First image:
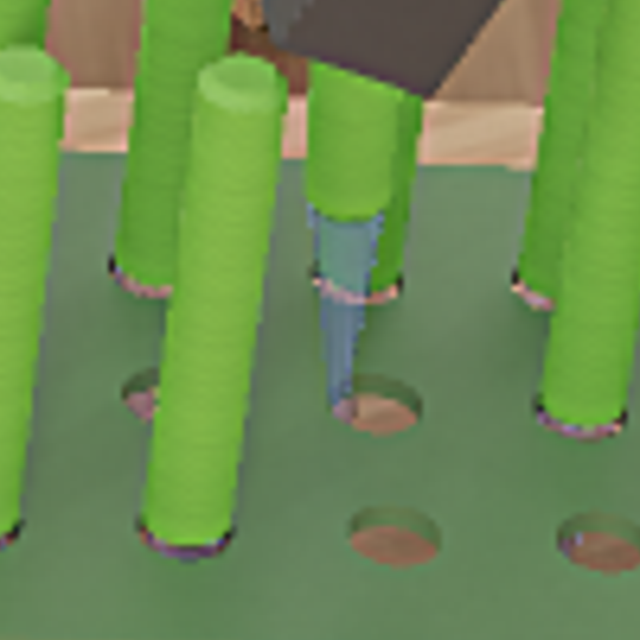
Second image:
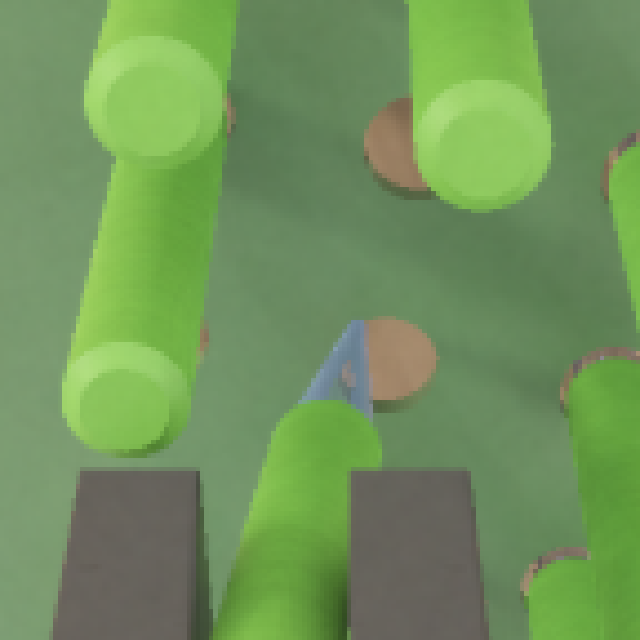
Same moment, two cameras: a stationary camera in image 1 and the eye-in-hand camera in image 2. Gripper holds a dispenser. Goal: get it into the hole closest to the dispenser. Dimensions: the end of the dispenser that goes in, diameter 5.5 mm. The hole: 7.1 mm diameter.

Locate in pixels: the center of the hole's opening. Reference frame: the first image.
x=375, y=403
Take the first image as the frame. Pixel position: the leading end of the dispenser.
x=336, y=404
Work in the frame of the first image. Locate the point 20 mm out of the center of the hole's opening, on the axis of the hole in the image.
x=407, y=192
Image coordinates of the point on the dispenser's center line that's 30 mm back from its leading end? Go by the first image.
x=353, y=106
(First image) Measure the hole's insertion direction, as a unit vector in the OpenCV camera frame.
[-0.11, 0.80, 0.59]
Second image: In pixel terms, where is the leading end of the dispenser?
x=357, y=326
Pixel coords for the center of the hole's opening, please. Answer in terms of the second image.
x=385, y=366
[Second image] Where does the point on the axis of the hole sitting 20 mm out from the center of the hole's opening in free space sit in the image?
x=387, y=509
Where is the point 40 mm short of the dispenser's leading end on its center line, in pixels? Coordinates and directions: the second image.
x=292, y=583
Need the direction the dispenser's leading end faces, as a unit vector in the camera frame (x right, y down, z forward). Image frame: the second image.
[0.08, -0.44, 0.89]
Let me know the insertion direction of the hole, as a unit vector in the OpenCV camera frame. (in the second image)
[0.00, -0.53, 0.85]
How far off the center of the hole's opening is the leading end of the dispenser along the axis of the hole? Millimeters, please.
1.6 mm
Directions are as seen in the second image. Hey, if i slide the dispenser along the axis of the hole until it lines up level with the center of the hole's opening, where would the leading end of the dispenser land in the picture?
x=357, y=316
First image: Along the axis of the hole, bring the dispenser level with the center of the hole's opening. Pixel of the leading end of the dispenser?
x=333, y=421
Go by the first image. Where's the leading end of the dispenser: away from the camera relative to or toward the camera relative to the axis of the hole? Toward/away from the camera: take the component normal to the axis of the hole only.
toward
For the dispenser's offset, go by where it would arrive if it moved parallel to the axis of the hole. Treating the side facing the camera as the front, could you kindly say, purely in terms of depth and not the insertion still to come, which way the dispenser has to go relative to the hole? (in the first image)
Toward the back
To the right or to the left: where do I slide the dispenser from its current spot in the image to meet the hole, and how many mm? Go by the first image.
To the right, 2.9 mm
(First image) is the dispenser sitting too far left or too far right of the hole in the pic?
too far left
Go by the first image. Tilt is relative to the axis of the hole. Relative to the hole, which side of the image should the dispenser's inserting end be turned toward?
Left
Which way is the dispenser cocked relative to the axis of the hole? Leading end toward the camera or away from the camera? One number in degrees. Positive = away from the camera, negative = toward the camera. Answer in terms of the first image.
6
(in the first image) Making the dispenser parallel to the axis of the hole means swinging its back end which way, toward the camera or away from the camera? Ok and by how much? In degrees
away, 6°
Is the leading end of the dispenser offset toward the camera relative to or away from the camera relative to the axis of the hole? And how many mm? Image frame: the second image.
toward, 3.6 mm
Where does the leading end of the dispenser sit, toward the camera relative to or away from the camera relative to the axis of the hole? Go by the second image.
toward
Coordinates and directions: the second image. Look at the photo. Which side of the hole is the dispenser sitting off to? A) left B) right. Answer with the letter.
A
